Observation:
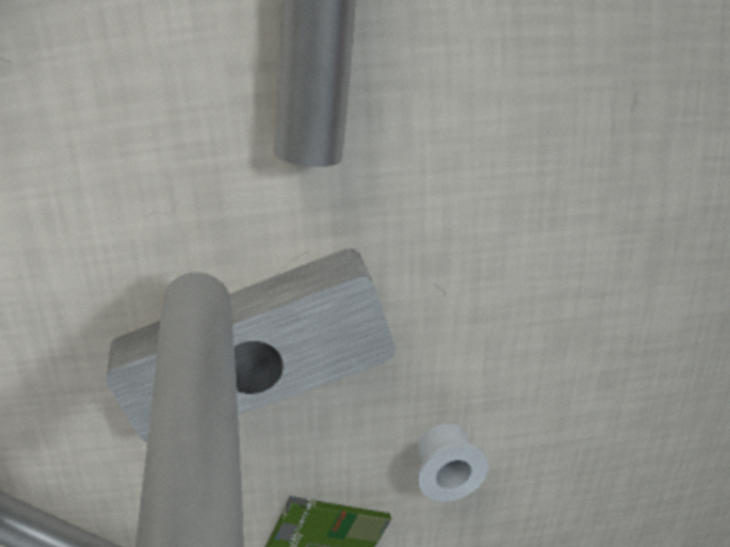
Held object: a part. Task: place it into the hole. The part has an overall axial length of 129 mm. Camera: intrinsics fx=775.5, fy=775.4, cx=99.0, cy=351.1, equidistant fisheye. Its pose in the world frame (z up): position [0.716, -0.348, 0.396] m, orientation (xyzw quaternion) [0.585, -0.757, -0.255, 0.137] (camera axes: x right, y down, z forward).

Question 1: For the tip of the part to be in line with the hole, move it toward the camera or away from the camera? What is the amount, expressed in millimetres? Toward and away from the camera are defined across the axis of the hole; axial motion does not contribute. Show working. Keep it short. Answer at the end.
Tip at [196, 303], hole at [251, 368]
Gap along the axis ≈ 6.9 mm
Pushed straight in, it lands at [196, 292]
Its miss has a component of 80.3 px toward the camera
Scale that way ≈ 2.74 px/mm
Offset = 80.3 / 2.74 = 29.3 mm
=> 29.3 mm away
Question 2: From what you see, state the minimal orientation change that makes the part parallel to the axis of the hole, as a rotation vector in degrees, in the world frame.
[1, -3, 0]
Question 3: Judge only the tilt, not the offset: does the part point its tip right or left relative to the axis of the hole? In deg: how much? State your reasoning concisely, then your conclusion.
Tip at [196, 303]
50 mm back along its center line: [194, 397]
If it were straight, that would be at [199, 407]
The difference has a component of 3.9 px left
At about 4.18 px/mm, that's 3.9 / 4.18 = 0.9 mm
Its back end leans asin(0.9 / 50) = 1° that way, so its tip points right
=> 1 degree right
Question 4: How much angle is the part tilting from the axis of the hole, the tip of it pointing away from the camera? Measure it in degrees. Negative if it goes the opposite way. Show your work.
If it were straight, the part would be seen about 30° from end-on
It's seen about 26° from end-on
Its back end leans 30 - 26 = 4° toward the camera, so its tip points away from the camera
=> 4
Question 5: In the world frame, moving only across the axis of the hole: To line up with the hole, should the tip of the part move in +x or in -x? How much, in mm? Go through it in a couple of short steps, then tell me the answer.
Move right ≈ 15.1 mm, along [-0.12, -0.99, 0.00]
Move away from the camera ≈ 29.3 mm, along [-0.99, 0.12, 0.00]
x: 15.1 × -0.12 + 29.3 × -0.99 = -30.8 mm
=> 30.8 mm -x
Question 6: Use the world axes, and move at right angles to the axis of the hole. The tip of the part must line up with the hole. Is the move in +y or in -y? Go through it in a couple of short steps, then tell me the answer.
Move right ≈ 15.1 mm, along [-0.12, -0.99, 0.00]
Move away from the camera ≈ 29.3 mm, along [-0.99, 0.12, 0.00]
y: 15.1 × -0.99 + 29.3 × 0.12 = -11.4 mm
=> -y
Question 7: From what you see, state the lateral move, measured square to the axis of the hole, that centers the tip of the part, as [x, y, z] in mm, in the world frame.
[-30.9, -11.5, 0.0]
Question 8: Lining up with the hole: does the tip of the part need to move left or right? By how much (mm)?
15.1 mm right
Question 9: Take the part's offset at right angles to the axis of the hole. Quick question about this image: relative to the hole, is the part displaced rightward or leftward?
It's displaced leftward.
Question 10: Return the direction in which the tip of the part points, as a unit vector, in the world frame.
[-0.06, -0.01, -1.00]
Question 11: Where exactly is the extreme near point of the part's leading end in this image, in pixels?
[193, 272]
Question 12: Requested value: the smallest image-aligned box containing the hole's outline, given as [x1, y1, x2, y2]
[219, 340, 283, 394]
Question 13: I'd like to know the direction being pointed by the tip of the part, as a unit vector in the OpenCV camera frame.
[0.12, -0.50, 0.86]
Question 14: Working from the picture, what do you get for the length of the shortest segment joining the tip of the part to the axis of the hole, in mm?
32.9
